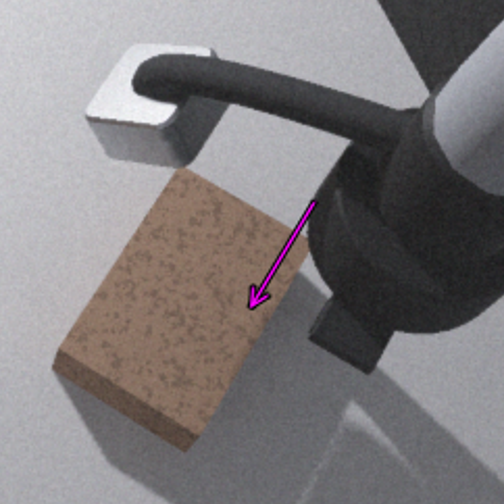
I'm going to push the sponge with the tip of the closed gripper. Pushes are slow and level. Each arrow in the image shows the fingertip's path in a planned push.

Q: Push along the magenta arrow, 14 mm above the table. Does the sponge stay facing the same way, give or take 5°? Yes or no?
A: No
